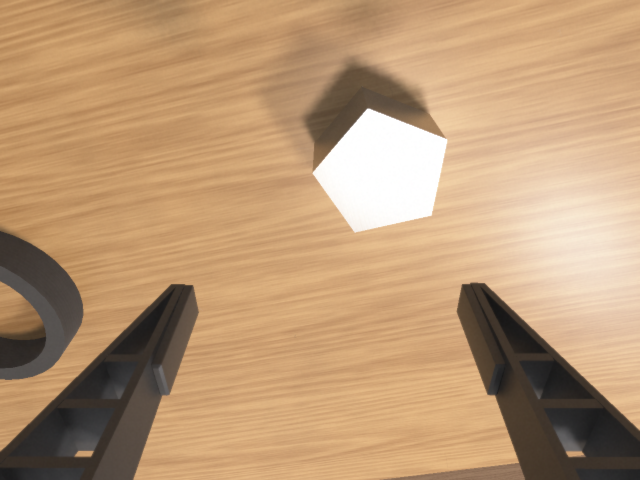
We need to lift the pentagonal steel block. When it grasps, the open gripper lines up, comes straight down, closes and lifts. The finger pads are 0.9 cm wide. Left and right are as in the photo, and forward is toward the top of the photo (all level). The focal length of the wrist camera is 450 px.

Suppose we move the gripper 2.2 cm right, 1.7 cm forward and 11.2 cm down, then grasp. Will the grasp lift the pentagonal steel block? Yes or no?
No
